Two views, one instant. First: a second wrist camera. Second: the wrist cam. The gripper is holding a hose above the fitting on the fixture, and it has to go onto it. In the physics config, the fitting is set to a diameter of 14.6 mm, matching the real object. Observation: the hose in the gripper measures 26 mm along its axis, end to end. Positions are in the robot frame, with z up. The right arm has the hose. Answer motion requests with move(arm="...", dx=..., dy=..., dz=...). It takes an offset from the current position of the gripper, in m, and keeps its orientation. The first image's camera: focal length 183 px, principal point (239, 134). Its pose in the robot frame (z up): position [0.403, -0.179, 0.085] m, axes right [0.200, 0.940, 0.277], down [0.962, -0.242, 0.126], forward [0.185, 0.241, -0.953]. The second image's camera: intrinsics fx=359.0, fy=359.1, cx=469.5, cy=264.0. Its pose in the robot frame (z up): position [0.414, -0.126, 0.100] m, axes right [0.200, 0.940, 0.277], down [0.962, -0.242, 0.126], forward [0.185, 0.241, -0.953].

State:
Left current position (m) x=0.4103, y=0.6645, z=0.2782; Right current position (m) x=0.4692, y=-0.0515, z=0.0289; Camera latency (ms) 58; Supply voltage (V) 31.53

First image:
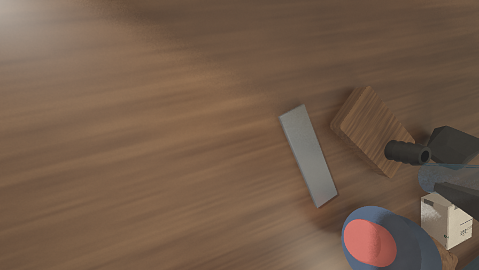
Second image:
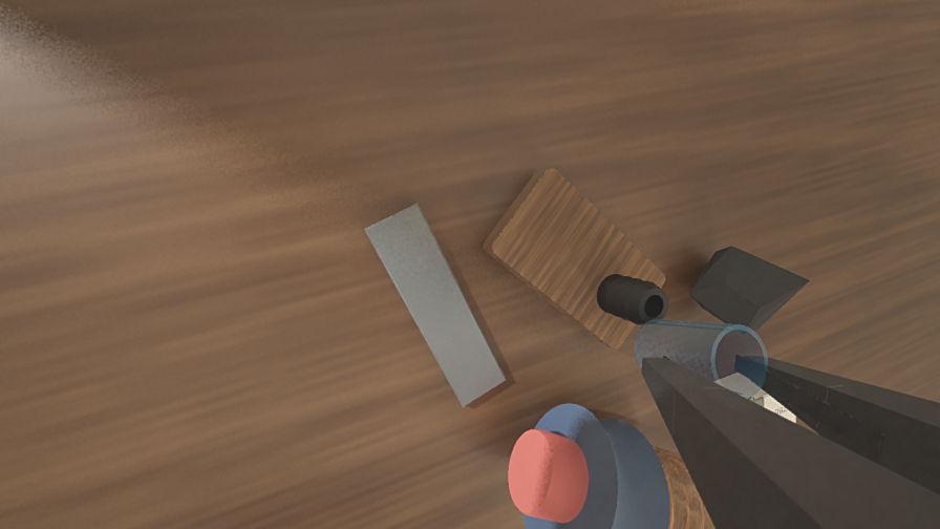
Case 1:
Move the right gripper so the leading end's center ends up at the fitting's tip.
move(arm="right", dx=-0.0119, dy=0.0031, dz=-0.0031)
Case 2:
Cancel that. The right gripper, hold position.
move(arm="right", dx=0.0000, dy=0.0000, dz=0.0000)
